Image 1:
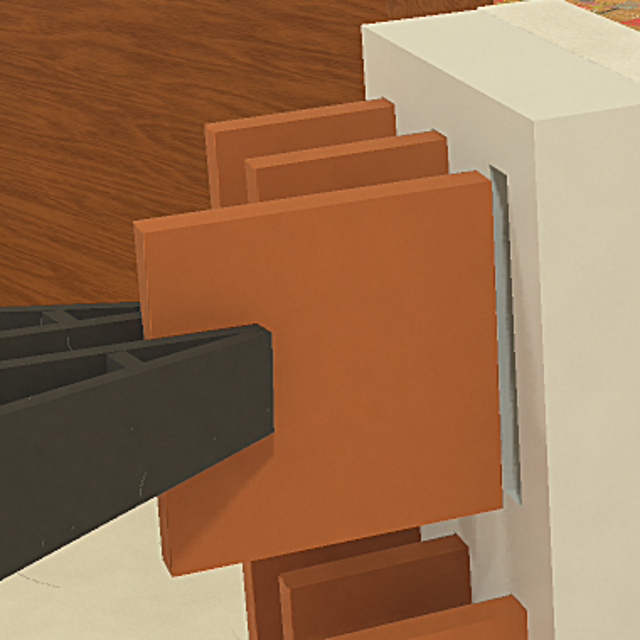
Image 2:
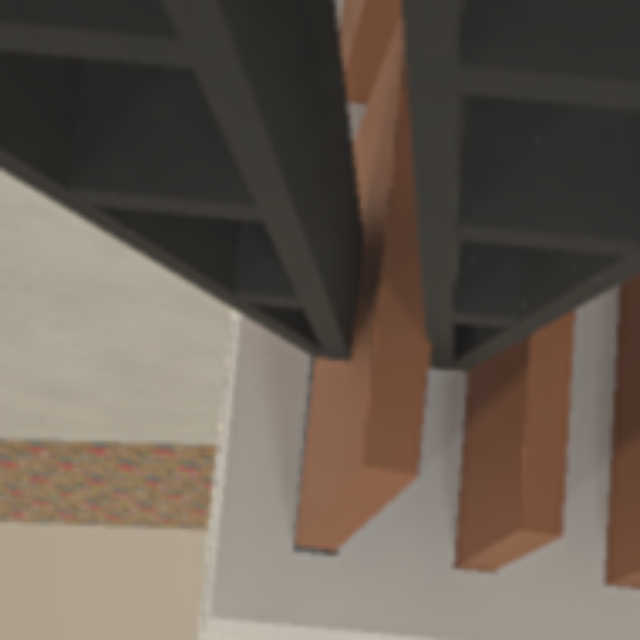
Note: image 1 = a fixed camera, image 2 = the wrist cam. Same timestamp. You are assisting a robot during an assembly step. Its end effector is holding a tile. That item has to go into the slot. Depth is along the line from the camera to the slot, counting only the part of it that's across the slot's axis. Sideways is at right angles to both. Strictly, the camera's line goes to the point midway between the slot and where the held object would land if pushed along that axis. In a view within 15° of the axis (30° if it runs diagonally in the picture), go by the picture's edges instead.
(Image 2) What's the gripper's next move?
It's lined up and straight, so guide it straight in.
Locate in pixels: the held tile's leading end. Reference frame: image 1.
(490, 341)
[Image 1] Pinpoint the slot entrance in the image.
(506, 338)
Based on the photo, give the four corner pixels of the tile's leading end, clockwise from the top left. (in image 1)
(477, 169), (492, 180), (503, 508), (489, 492)
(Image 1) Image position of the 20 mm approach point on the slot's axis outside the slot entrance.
(385, 361)
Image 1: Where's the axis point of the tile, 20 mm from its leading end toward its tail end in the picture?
(369, 363)
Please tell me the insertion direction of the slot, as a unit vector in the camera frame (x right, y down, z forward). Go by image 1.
[0.92, -0.15, 0.35]
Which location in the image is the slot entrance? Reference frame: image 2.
(331, 377)
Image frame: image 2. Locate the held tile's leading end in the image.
(333, 371)
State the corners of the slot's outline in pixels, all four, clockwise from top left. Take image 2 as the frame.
(324, 204), (368, 212), (338, 556), (292, 551)
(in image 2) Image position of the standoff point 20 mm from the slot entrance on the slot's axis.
(352, 334)
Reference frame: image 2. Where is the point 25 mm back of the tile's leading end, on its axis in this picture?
(364, 316)
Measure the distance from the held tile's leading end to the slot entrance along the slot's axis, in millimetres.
3
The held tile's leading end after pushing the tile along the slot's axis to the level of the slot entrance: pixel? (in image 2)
(331, 377)
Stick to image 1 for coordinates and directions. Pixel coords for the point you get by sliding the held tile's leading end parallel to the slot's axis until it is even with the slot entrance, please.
(506, 338)
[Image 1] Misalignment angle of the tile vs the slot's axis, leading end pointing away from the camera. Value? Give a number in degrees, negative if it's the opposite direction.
-1
